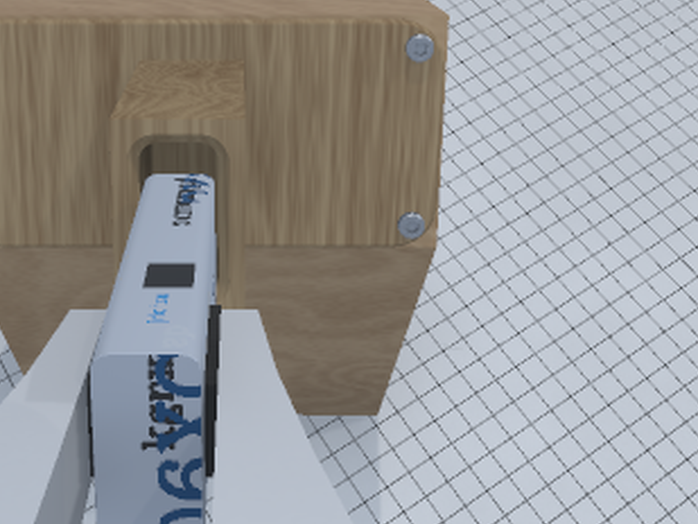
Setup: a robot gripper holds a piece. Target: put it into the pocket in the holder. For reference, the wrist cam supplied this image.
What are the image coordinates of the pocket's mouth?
(178, 223)

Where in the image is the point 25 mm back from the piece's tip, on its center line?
(168, 329)

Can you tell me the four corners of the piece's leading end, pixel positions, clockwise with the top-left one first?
(144, 174), (214, 174), (215, 322), (148, 322)

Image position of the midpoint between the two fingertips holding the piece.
(166, 346)

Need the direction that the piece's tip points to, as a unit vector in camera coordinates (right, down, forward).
[0.00, -0.24, 0.97]

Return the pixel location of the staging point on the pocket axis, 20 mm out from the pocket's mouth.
(169, 275)

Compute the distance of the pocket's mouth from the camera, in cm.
15.2 cm

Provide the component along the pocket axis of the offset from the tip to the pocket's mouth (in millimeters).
11.1

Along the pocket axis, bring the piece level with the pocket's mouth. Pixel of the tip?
(184, 223)

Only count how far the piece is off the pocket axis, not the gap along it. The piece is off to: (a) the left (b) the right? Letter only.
b

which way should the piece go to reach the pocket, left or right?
left

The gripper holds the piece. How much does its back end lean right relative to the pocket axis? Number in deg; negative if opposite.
0

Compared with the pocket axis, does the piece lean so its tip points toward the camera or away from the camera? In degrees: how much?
0°

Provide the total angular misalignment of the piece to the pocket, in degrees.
0
